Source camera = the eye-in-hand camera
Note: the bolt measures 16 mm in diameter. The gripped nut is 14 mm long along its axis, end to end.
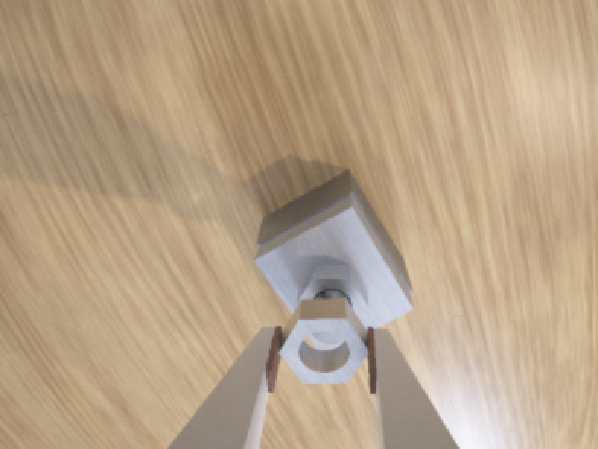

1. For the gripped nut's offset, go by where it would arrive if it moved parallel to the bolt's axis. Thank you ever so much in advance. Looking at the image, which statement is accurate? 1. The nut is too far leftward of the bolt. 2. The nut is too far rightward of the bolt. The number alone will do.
1
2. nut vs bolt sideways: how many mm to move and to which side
2.1 mm, right
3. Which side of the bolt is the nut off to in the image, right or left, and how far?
Left, 2.1 mm
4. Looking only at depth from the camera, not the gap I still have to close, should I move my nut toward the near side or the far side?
Toward the far side.
